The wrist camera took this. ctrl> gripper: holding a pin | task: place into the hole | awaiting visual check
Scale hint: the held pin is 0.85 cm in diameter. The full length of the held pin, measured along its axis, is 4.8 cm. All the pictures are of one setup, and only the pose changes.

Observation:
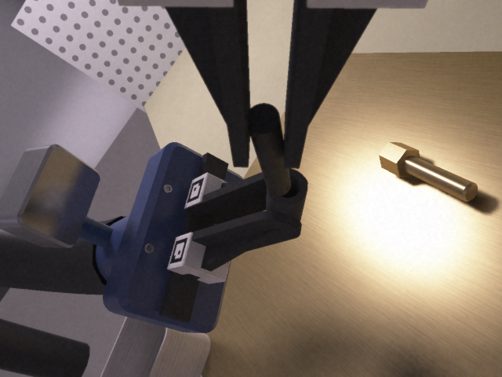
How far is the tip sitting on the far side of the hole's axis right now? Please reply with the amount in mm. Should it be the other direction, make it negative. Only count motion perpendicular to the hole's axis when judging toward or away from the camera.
-4.9

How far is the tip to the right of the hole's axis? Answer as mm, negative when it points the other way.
-3.1

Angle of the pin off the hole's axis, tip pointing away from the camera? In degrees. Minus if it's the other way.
8
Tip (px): [278, 184]
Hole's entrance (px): [287, 186]
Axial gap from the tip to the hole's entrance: 10.3 mm

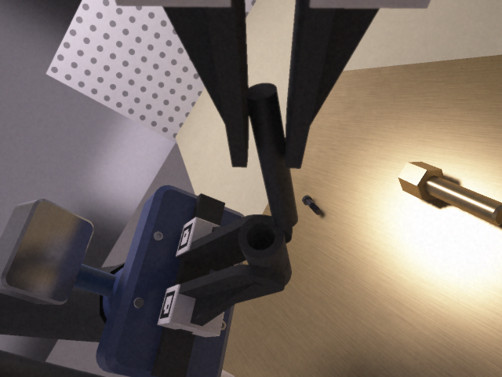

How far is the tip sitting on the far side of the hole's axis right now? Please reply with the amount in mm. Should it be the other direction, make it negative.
2.3

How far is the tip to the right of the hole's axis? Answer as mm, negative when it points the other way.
9.4

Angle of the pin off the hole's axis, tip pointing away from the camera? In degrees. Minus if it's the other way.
-20
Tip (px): [285, 219]
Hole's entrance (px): [260, 236]
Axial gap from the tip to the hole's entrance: 2.8 mm

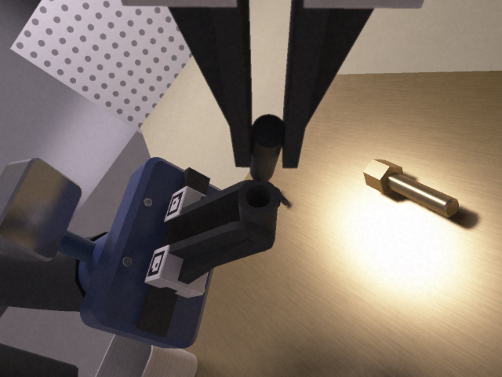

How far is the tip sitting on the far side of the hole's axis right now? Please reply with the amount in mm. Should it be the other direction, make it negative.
2.6

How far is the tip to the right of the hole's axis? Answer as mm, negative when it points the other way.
1.3

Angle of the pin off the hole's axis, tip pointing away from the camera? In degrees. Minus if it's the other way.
20
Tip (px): [261, 170]
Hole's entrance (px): [258, 196]
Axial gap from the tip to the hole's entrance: 14.2 mm

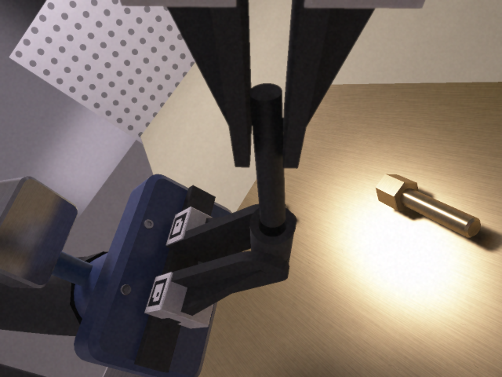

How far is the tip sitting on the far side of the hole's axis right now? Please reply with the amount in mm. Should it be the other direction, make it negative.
0.4

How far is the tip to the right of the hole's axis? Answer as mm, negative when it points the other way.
0.0

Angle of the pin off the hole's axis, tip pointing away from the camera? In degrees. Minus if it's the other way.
-16
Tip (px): [272, 217]
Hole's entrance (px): [272, 223]
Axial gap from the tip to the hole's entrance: 3.7 mm

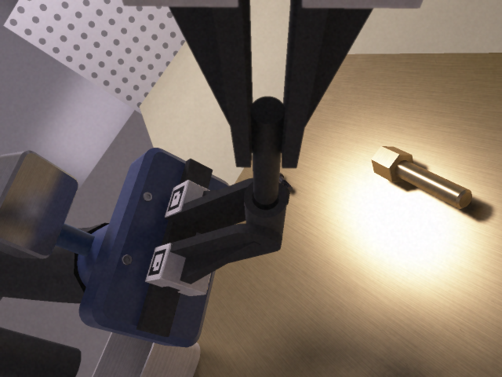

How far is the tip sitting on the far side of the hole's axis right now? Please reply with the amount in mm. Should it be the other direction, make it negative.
0.0

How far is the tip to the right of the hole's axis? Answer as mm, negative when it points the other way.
0.0

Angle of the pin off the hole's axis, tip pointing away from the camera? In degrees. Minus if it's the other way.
0
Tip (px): [265, 193]
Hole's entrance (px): [265, 197]
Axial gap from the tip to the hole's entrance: 3.1 mm

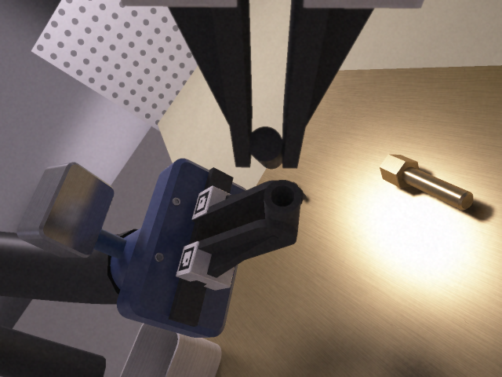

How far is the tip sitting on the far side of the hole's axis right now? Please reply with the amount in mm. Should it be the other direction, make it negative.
1.1

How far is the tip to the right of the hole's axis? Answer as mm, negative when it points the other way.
-4.1

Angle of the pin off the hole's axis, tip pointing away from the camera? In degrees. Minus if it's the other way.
29
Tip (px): [271, 157]
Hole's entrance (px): [282, 196]
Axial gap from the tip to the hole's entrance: 28.0 mm

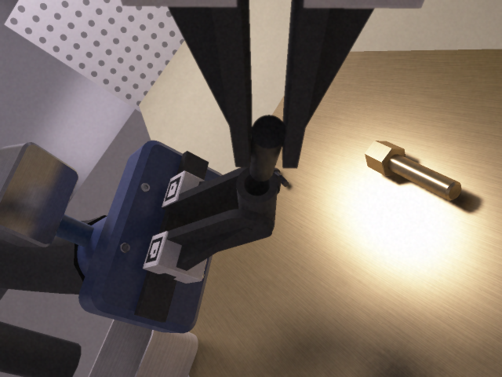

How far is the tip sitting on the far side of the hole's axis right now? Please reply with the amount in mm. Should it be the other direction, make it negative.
1.4

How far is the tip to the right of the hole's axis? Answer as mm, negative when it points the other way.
1.6

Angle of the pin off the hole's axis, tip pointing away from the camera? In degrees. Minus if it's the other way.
18
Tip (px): [261, 169]
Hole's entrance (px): [257, 184]
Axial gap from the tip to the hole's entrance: 8.5 mm

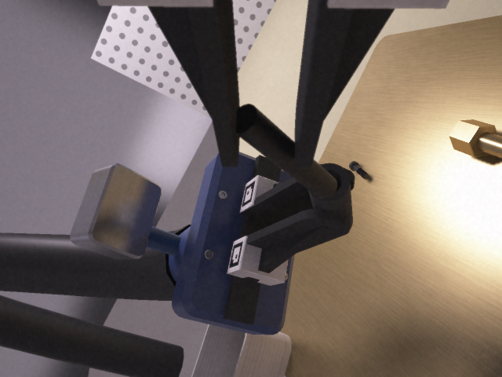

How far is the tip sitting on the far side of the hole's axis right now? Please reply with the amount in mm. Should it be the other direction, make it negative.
-6.8

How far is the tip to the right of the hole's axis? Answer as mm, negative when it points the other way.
-1.2
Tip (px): [325, 187]
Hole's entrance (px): [328, 181]
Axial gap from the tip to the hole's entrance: 9.9 mm
